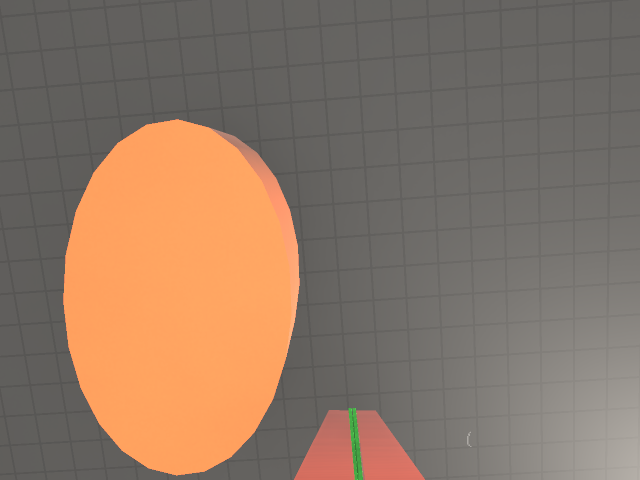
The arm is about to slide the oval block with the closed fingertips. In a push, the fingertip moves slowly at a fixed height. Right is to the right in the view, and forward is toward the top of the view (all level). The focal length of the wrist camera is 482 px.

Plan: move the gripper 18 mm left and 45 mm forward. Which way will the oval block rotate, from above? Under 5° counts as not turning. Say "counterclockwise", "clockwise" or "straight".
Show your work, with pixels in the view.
The push goes from (351, 423) to (283, 262).
In the view, it goes mostly up.
The center of mass is at (194, 291). Projected to the push's height, it's at (203, 283).
The push's line passes right of the center of mass.
Pushing up, right of the center of mass, turns it counterclockwise.
Answer: counterclockwise
